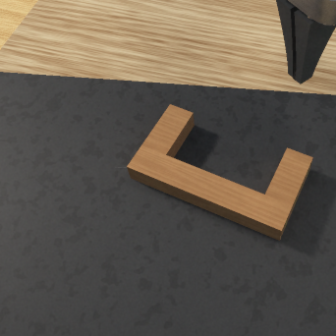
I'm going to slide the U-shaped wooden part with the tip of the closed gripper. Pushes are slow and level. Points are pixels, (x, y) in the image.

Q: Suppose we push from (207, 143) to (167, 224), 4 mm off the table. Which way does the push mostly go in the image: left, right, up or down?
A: down

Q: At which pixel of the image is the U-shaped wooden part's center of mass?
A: (216, 176)

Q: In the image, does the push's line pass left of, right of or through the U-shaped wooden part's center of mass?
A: Left of it

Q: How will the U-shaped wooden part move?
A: It slides, and turns counterclockwise by about 40° (seen from above).
